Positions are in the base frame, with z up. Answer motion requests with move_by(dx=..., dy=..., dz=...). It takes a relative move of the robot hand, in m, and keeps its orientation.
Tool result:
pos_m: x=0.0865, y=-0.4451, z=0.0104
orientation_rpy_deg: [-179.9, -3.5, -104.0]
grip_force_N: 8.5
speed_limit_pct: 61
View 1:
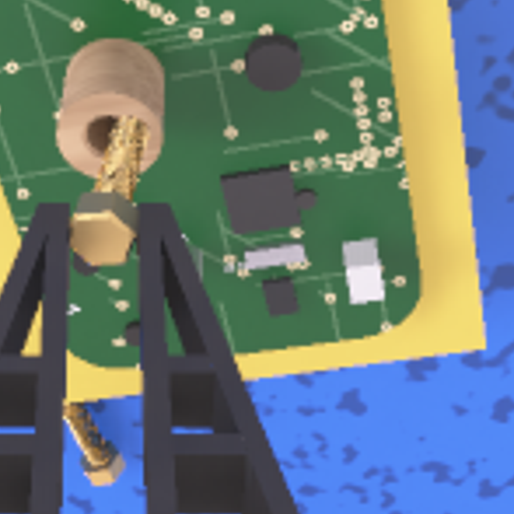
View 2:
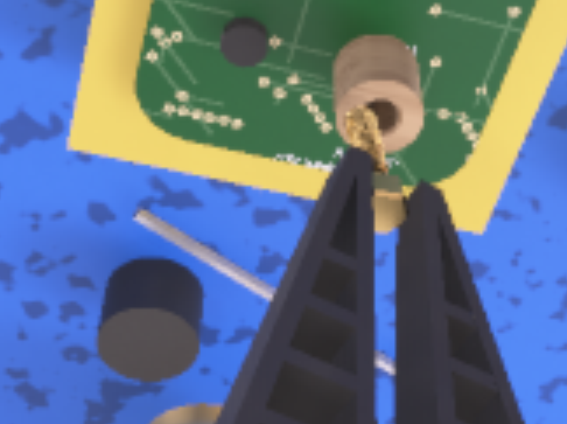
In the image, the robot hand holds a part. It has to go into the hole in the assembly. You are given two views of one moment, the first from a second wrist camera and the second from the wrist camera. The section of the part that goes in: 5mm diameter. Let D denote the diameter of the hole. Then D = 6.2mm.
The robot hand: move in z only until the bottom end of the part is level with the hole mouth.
move_by(dx=0.0000, dy=0.0000, dz=-0.0004)
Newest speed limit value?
61%
